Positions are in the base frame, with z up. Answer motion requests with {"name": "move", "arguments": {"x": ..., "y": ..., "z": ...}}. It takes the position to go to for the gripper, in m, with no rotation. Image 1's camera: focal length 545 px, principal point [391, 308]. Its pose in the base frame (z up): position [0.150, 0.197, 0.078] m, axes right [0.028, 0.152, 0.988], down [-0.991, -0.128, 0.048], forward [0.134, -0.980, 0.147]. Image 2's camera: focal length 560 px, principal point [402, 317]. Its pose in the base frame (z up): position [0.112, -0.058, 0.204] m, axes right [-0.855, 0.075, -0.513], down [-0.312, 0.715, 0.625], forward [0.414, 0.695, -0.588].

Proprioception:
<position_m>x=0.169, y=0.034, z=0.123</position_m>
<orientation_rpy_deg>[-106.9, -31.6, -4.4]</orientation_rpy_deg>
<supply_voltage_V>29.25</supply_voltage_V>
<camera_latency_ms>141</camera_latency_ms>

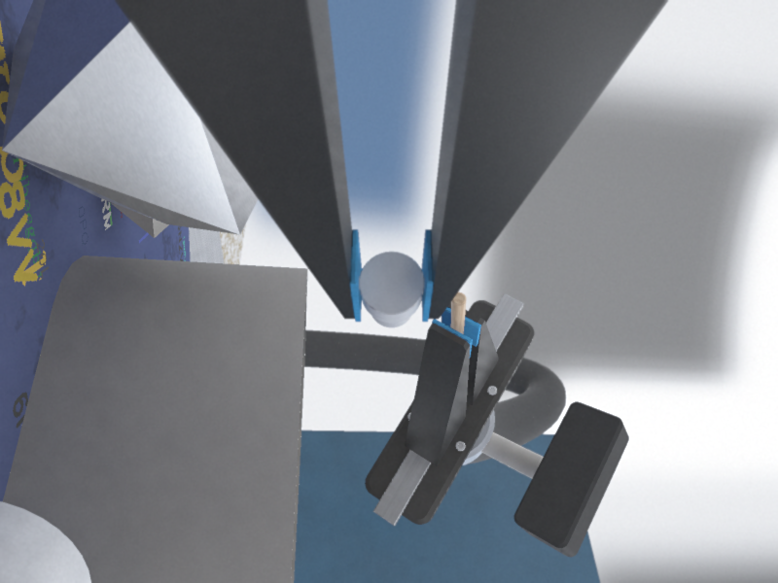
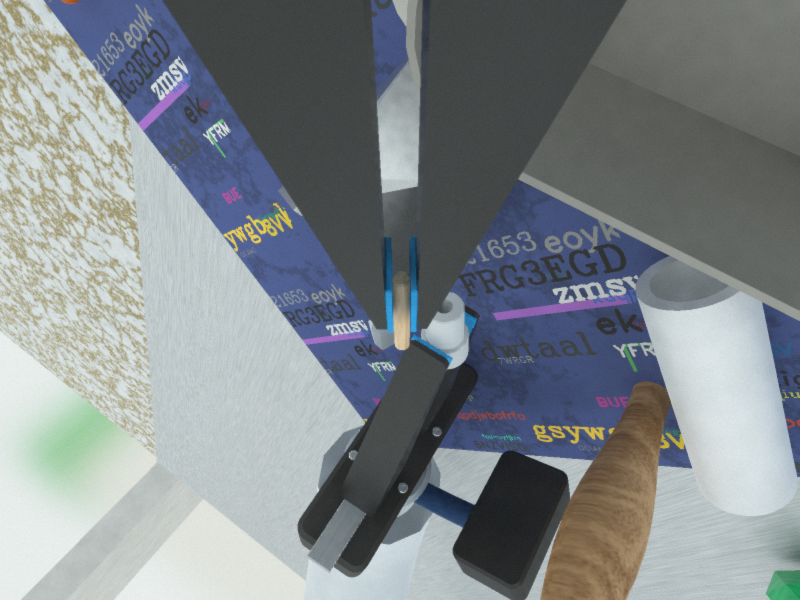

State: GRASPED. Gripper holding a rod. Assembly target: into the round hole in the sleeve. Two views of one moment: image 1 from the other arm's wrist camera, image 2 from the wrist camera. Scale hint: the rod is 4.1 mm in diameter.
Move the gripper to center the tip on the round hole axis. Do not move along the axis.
{"name": "move", "arguments": {"x": 0.166, "y": 0.031, "z": 0.105}}
